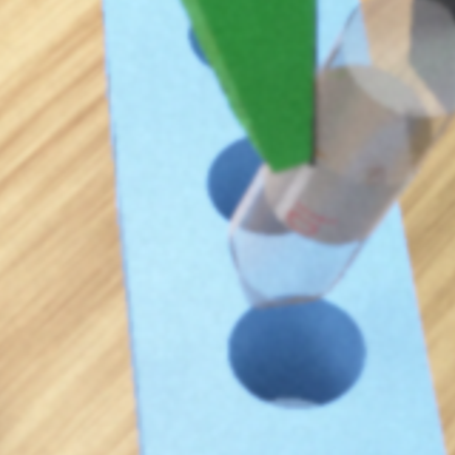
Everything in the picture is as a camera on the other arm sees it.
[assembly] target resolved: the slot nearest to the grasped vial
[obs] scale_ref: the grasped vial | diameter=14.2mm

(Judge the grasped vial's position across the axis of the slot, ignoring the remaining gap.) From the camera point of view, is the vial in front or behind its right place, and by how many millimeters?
Behind, 1.3 mm
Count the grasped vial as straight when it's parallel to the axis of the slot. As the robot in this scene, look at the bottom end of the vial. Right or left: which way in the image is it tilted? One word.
left
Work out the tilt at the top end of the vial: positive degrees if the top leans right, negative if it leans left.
+15.2°
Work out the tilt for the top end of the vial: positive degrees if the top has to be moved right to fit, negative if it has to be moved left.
-15.2°
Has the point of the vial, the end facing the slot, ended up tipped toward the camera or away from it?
Away from it
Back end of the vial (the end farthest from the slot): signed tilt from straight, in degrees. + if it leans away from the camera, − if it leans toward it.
-7.8°
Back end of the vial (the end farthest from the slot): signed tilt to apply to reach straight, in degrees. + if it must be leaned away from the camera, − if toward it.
7.8°
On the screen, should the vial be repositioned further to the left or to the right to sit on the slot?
It should be repositioned further to the right.
